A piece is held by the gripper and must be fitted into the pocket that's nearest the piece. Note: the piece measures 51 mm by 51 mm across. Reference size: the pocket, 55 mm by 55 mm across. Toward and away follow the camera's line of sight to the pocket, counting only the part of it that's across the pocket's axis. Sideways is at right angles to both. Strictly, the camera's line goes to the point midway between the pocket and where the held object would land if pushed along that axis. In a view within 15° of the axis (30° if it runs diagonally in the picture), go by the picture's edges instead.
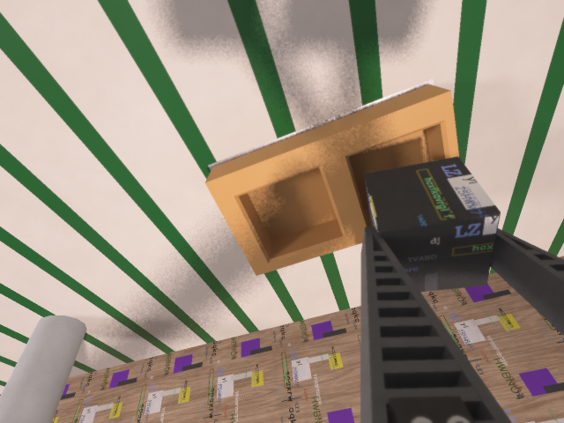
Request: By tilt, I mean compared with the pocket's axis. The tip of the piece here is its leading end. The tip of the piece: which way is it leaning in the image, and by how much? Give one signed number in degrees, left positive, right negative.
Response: -11°
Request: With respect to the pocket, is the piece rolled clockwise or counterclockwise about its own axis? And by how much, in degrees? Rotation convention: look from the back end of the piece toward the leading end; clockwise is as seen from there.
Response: 6 degrees clockwise
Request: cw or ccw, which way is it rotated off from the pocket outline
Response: cw
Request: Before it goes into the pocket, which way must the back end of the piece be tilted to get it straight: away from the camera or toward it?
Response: The back end must be tilted 4° toward the camera.
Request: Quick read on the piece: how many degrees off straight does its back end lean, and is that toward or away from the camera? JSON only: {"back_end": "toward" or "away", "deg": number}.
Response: {"back_end": "away", "deg": 4}
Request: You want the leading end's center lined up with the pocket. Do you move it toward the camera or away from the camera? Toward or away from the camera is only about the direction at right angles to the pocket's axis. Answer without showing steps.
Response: toward
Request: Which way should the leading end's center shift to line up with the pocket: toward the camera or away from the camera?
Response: toward
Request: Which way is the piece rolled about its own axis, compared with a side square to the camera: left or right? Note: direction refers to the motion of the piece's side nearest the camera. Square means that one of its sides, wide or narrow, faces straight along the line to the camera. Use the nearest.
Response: right
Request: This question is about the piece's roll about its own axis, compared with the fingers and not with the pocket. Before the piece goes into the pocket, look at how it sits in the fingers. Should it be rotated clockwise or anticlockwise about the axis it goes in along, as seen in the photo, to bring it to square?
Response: It should be rotated clockwise.
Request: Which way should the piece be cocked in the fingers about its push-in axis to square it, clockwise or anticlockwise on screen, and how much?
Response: clockwise, 17°
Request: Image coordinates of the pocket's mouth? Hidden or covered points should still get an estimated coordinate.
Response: (403, 181)
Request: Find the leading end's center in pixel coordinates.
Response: (410, 199)
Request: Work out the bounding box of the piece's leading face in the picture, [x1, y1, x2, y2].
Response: [365, 157, 455, 233]
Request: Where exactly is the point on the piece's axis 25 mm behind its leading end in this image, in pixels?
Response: (421, 226)
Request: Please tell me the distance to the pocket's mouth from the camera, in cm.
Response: 20.8 cm
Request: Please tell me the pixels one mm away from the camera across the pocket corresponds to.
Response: 1.4
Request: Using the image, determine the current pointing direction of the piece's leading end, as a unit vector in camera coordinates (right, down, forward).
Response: [0.08, -0.62, 0.78]
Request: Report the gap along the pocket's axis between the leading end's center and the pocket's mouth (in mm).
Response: 7.0
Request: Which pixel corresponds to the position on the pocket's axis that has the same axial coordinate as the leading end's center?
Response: (407, 186)
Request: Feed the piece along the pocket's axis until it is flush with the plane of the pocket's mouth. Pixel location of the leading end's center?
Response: (406, 194)
